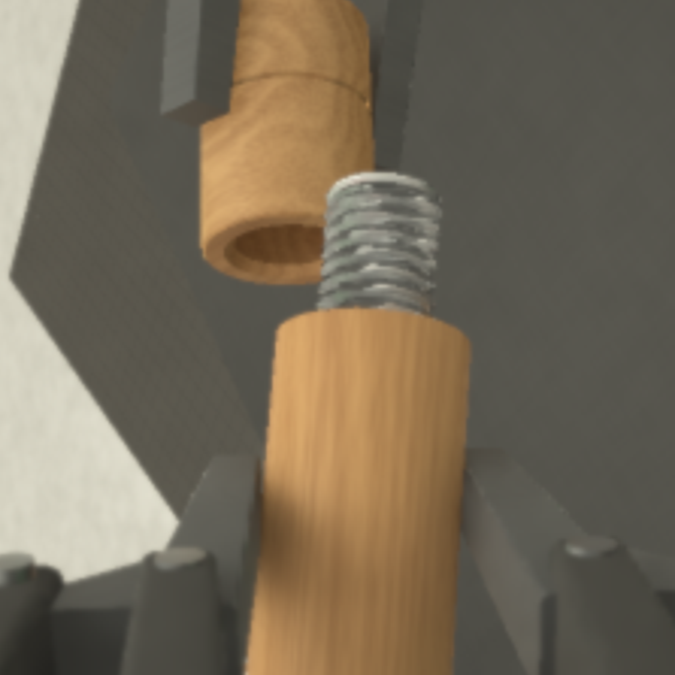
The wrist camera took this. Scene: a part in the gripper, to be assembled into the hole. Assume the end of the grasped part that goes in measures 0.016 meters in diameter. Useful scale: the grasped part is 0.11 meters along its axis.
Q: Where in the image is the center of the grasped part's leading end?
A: [384, 197]

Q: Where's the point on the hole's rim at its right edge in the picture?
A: [345, 250]

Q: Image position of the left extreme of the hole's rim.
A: [234, 255]

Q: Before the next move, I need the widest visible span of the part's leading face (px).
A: 106

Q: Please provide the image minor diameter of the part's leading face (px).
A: 48

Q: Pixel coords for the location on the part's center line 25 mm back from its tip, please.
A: [371, 372]

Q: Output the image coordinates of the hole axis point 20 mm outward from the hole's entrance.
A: [293, 375]

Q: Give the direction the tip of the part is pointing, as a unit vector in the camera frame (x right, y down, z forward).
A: [0.08, -0.98, 0.21]

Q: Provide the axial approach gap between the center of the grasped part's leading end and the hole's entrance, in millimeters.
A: 1.8

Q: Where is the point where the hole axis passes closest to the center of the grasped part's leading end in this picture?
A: [290, 263]

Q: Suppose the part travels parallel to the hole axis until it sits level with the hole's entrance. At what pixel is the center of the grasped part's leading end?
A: [383, 185]

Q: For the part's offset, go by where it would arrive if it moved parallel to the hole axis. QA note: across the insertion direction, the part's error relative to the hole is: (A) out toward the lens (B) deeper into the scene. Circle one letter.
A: A

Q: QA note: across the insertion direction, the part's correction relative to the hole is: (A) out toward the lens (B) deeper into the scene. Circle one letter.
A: B

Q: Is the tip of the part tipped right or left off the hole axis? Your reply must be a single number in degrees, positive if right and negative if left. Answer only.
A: +6

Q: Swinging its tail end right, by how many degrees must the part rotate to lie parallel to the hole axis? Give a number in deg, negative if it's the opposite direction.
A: +6
